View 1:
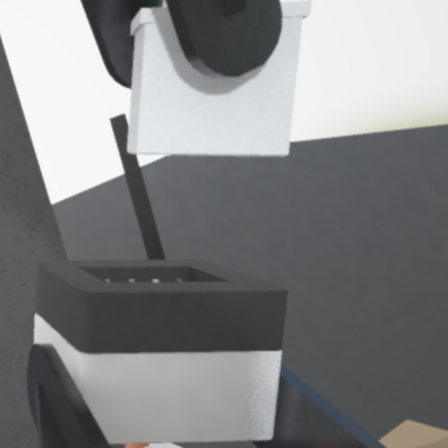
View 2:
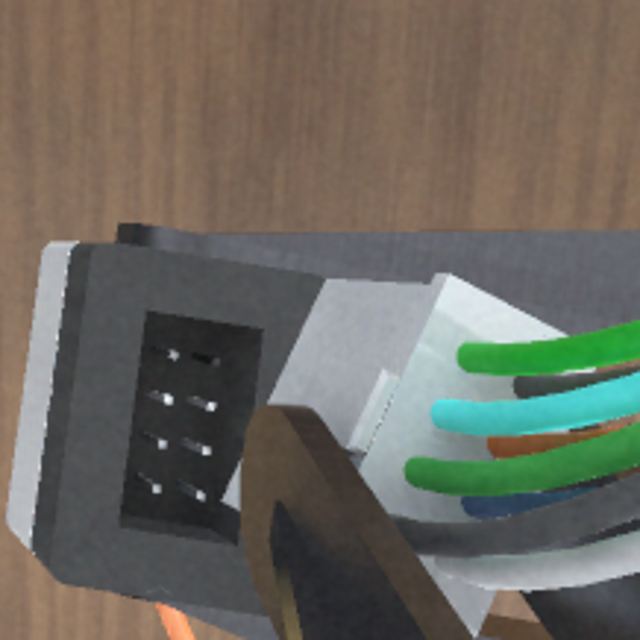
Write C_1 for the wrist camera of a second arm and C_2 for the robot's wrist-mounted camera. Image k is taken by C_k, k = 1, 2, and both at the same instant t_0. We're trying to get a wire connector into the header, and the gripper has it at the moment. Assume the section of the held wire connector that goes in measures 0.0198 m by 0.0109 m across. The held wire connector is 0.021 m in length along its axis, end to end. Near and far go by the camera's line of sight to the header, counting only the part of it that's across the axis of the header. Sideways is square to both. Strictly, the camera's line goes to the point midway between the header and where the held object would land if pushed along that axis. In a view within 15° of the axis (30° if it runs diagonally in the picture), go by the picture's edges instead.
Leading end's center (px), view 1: (200, 154)
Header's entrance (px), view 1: (150, 274)
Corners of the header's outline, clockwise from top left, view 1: (78, 267), (189, 266), (230, 281), (106, 282)
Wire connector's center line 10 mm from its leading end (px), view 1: (206, 88)
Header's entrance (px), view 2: (191, 427)
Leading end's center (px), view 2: (333, 420)
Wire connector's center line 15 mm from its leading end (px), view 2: (418, 445)
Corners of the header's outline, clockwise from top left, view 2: (146, 310), (263, 328), (237, 546), (118, 527)
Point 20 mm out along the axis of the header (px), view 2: (265, 458)
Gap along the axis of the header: 20 mm
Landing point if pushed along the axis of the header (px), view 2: (249, 394)
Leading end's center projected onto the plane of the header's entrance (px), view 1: (190, 281)

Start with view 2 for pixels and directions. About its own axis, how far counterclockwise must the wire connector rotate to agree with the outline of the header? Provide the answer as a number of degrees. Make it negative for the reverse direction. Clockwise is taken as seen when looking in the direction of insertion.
18.7

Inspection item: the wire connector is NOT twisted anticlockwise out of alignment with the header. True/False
True

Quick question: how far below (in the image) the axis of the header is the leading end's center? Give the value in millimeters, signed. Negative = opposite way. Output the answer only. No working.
-5

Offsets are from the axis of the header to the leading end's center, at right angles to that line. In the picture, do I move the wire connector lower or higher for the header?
Move it lower in the picture.

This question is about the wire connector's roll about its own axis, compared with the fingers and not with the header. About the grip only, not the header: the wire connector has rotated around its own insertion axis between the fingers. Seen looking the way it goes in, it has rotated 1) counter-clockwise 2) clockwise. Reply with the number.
2

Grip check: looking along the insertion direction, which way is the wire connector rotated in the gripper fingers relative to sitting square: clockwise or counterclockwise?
Clockwise

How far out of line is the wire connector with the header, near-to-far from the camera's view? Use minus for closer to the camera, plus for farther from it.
+4 mm

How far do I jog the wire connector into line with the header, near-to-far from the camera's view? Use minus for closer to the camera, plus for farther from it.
-4 mm
